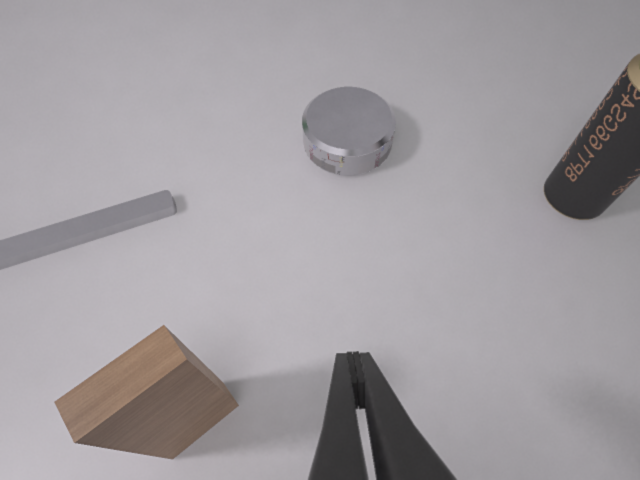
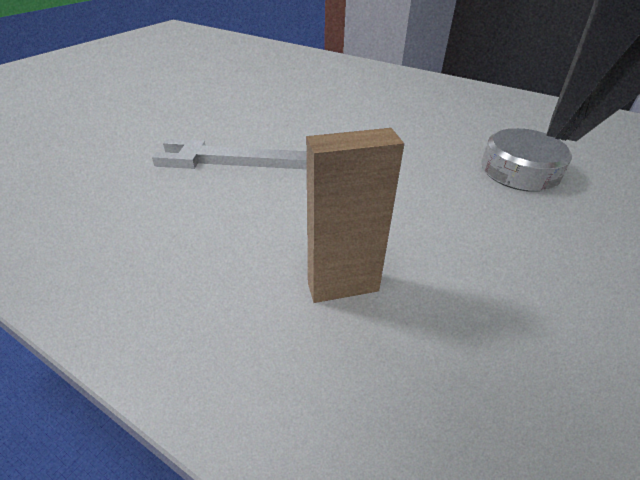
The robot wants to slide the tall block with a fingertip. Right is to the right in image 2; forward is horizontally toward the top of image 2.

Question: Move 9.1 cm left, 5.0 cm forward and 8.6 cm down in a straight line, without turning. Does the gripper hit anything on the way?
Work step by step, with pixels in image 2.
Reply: Path of the gripper's tip: [563, 130] to [345, 211]
Height above the table: 15.7 cm to 7.1 cm
After 9.1 cm, a finger hits the tall block at [390, 181].
Answer: Yes.
